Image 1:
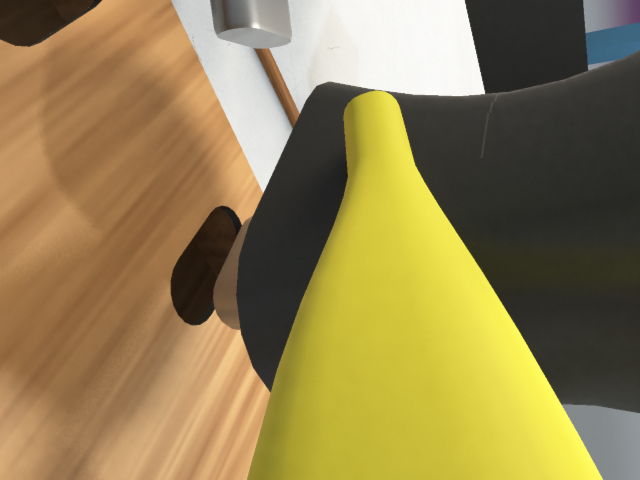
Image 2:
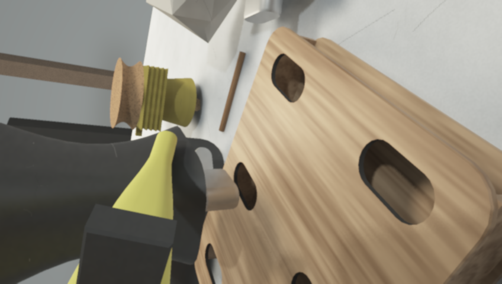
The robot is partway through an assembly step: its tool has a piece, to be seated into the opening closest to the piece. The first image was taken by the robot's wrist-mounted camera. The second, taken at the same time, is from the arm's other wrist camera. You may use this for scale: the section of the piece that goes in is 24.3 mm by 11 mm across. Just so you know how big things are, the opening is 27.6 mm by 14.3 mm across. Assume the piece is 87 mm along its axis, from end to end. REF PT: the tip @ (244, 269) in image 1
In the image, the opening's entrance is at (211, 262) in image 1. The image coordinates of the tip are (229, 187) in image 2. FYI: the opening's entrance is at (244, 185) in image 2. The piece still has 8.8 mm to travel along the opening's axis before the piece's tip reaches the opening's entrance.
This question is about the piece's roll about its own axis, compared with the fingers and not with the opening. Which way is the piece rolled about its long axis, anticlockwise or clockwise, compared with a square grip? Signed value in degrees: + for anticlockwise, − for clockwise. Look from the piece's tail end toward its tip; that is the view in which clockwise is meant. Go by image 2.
8
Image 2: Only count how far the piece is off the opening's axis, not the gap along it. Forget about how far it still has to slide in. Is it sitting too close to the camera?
Yes
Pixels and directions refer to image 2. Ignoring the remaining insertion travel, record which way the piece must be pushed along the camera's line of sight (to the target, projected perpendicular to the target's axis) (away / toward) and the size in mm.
Away, 2 mm
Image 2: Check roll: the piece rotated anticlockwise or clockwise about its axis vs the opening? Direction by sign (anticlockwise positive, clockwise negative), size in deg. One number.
8
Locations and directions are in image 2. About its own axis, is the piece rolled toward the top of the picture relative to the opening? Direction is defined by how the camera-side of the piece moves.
yes
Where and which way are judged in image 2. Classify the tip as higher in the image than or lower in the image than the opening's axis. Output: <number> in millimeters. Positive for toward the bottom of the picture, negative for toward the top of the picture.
1
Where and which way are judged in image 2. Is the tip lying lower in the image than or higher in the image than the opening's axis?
lower
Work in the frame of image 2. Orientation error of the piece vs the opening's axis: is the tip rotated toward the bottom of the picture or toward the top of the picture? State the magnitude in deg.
up, 5°
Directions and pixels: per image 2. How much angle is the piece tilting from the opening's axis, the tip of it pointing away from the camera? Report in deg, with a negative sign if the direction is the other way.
-2
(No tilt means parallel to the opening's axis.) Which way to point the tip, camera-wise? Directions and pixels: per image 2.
Away from the camera.
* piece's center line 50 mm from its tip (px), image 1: (523, 243)
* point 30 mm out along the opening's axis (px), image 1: (352, 255)
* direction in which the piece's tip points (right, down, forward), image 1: [-0.86, 0.10, 0.50]
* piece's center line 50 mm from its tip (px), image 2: (110, 195)
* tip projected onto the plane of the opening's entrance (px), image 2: (246, 188)
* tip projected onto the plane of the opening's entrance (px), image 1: (206, 271)
